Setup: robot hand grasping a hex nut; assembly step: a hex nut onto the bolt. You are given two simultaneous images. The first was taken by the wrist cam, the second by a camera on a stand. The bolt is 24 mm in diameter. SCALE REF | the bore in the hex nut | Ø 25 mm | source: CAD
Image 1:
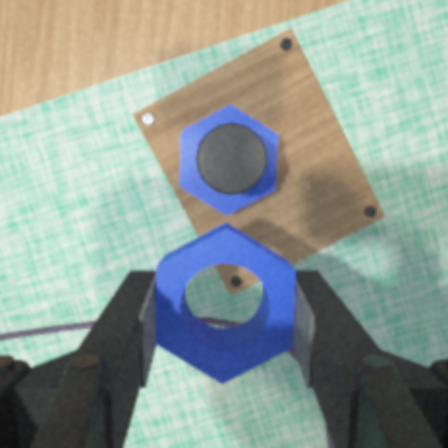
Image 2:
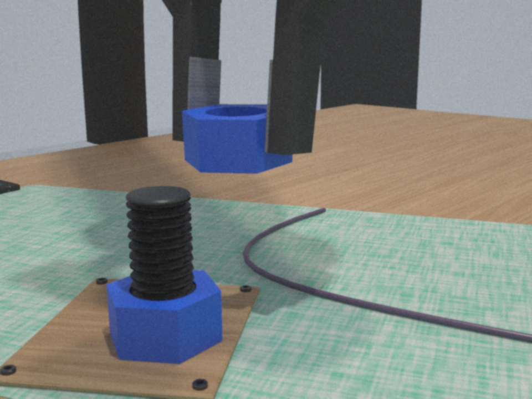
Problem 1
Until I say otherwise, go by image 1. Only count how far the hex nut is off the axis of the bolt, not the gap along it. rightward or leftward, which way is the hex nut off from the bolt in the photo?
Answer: leftward
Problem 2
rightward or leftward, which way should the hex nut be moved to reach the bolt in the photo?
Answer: rightward
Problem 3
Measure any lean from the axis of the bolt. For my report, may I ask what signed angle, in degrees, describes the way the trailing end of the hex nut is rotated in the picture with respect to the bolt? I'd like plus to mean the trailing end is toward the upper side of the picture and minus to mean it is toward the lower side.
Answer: +2°
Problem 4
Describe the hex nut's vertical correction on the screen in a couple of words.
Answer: Move it up
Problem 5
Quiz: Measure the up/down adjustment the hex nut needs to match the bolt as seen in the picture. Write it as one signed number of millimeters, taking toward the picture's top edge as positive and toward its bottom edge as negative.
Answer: +42 mm
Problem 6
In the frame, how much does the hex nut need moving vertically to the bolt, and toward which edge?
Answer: 42 mm, toward the top edge
